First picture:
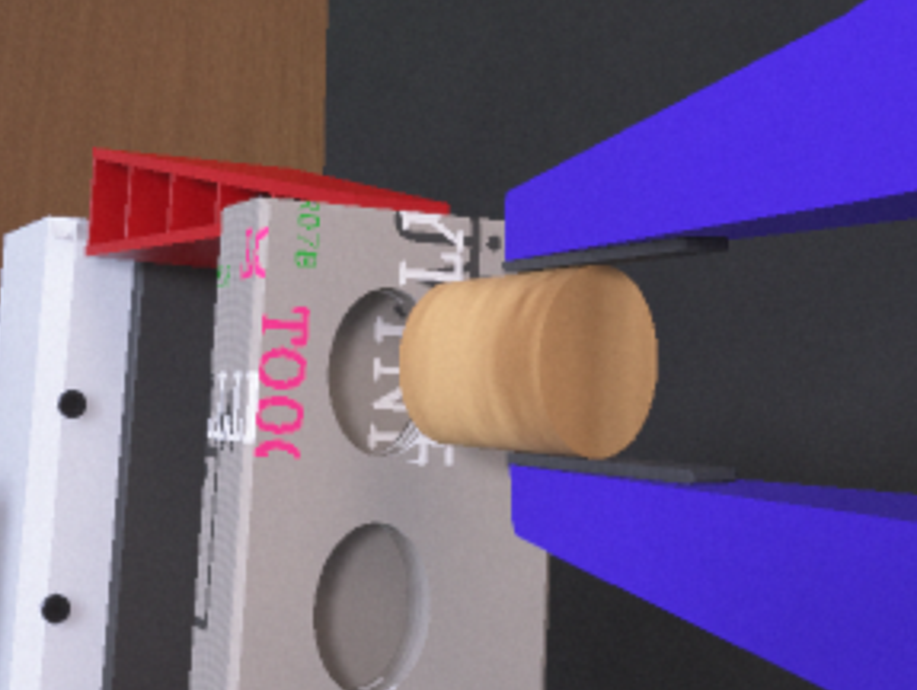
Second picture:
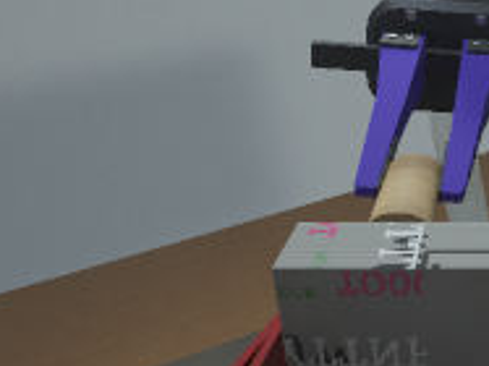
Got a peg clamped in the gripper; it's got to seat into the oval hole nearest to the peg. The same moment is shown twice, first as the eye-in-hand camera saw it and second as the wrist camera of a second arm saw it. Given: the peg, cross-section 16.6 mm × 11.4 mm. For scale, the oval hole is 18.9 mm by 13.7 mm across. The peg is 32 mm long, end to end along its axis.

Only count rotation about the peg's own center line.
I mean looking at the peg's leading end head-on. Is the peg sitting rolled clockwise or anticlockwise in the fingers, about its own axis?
Anticlockwise
